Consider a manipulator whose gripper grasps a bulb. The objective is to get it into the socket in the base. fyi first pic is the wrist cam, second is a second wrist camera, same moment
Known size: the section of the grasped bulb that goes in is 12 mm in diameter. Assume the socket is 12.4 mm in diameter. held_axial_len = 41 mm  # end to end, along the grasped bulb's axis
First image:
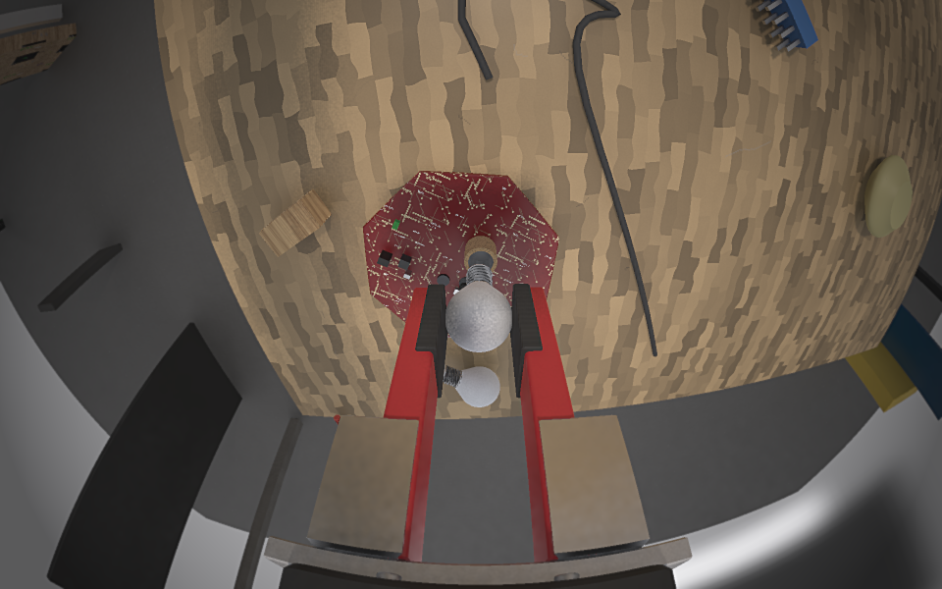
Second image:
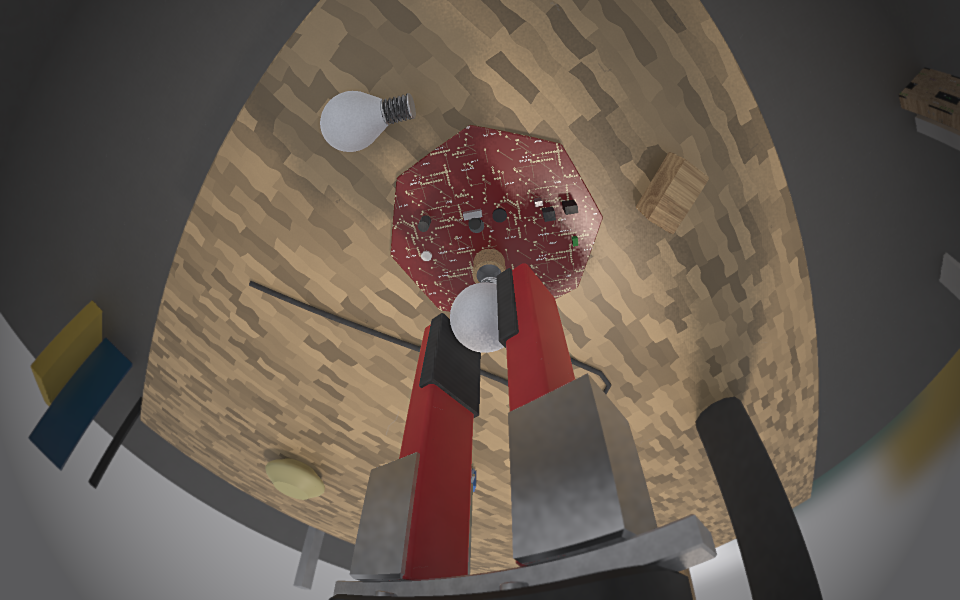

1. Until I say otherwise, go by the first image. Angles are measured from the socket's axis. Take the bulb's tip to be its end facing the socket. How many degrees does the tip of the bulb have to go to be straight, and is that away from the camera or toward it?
9°, away from the camera

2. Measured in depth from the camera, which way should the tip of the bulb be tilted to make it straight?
Away from the camera
